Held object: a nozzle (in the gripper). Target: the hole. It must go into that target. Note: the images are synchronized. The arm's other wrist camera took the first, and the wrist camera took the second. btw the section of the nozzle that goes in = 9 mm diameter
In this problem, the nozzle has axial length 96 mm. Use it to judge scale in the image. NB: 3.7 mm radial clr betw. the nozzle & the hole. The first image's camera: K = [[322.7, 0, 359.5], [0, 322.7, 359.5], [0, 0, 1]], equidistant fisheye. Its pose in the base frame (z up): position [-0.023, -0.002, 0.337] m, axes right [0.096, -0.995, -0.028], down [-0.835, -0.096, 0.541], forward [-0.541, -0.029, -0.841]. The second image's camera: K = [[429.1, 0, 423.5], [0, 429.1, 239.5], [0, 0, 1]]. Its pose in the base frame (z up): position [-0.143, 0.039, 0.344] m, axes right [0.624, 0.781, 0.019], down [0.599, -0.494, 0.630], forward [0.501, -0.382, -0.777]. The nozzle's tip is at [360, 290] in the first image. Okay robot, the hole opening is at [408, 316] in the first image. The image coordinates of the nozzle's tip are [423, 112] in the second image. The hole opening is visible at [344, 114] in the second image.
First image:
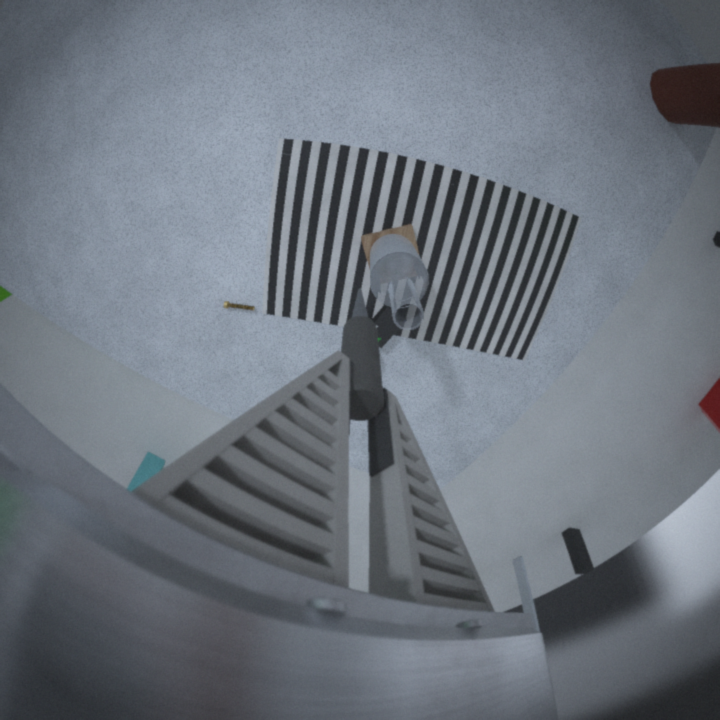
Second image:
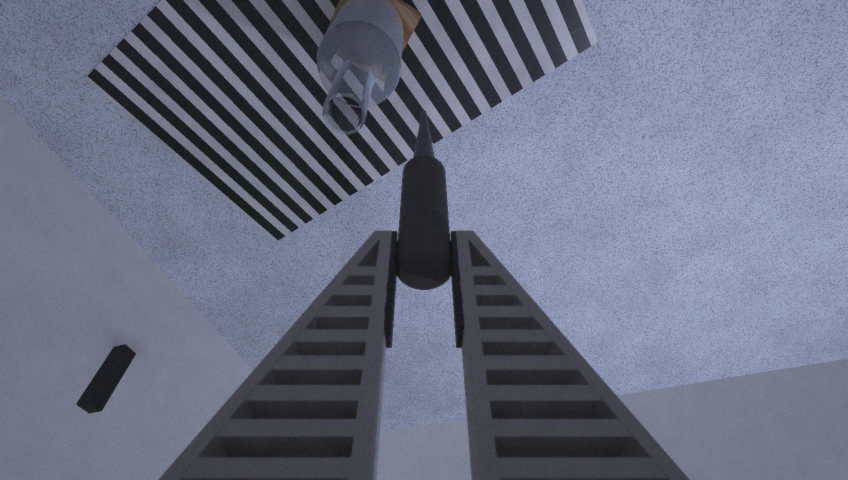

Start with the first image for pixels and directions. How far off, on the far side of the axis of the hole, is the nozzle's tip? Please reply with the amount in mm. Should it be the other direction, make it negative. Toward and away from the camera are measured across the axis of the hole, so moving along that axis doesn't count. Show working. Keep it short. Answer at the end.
The first image: leading end at [360, 290], hole at [408, 316]
The second image: leading end at [423, 112], hole at [344, 114]
Let g be the gap along the axis, d the offset away from the first image's camera, and s the offset to the right in the first image
s ≈ -26.1 mm
In the first image it looks -20.4 mm out along the axis: 0.44 g + 0.89 d + 0.14 s = -20.4
In the second image it looks -12.2 mm out along the axis: 0.41 g - 0.24 d + 0.88 s = -12.2
Solving: g = 11.8 mm, d = -24.7 mm
Answer: -24.7

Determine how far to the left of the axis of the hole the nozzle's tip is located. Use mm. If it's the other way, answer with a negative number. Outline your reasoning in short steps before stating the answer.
Leading end at [360, 290], hole at [408, 316]
Gap along the axis ≈ 11.7 mm
Pushed straight in, it lands at [360, 283]
Its miss has a component of 44.0 px to the left
Scale that way ≈ 1.68 px/mm
Offset = 44.0 / 1.68 = 26.2 mm
Answer: 26.2
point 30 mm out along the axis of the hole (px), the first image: [414, 340]
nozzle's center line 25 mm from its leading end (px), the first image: [360, 308]
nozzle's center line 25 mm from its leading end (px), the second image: [423, 140]
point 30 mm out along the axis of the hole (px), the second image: [334, 145]
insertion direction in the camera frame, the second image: [-0.02, -0.63, 0.78]
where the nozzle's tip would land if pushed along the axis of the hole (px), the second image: [423, 101]

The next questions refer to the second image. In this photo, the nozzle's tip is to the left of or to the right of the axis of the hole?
right

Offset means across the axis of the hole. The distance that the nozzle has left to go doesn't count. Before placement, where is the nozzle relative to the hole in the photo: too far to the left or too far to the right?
It's too far to the right.
